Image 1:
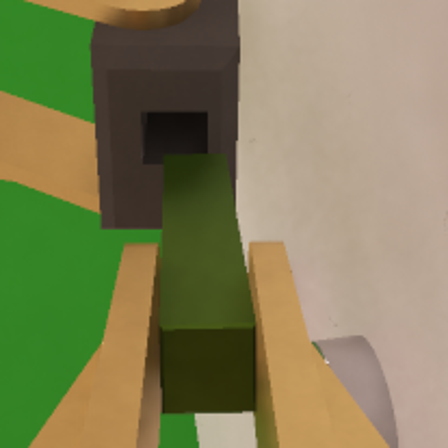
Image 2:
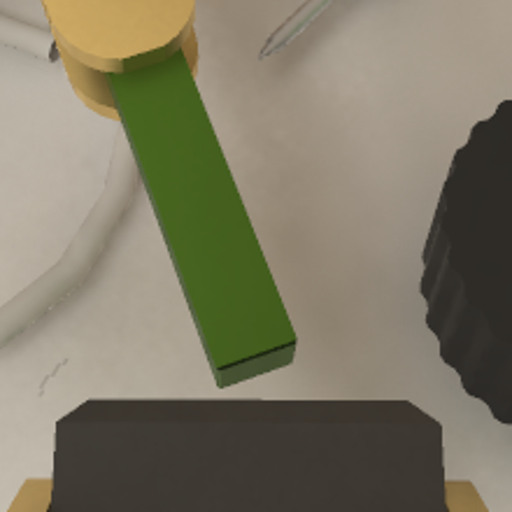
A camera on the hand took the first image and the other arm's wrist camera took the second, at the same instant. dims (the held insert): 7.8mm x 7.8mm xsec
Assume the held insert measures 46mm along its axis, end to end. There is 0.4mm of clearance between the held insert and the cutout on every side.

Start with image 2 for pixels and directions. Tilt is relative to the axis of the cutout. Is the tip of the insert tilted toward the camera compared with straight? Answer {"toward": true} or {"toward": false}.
{"toward": true}

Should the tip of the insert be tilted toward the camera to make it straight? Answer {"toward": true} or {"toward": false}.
{"toward": false}

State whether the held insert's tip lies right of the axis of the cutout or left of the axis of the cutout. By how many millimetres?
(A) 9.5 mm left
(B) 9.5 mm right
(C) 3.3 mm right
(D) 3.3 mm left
C

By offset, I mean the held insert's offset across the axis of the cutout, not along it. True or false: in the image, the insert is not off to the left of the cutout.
True

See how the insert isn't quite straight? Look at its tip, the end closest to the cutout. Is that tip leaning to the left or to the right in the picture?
Right

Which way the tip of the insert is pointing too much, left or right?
It points too much to the right.

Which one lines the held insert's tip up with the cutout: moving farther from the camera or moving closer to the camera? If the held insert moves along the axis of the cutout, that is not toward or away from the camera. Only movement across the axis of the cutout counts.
Closer
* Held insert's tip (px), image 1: (195, 183)
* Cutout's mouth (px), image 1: (174, 138)
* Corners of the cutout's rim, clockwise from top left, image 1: (140, 111), (207, 111), (207, 165), (142, 164)
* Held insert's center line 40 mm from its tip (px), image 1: (206, 336)
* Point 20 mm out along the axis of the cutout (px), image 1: (168, 246)
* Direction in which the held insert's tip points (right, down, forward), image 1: [-0.01, -0.15, 0.99]
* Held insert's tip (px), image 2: (257, 367)
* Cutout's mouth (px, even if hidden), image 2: (221, 415)
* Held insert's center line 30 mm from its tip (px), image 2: (156, 100)
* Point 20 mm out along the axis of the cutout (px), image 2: (223, 205)
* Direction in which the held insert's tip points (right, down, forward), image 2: [0.34, 0.88, -0.34]
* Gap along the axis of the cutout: 4.9 mm
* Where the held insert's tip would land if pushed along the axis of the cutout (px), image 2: (257, 420)
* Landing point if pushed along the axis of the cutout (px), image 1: (195, 158)

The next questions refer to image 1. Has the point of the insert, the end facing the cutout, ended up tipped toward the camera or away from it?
Away from it

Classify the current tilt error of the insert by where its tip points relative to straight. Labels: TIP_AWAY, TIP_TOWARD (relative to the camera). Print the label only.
TIP_AWAY

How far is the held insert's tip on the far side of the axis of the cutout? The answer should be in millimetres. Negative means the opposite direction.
3.2

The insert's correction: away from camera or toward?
Toward the camera.
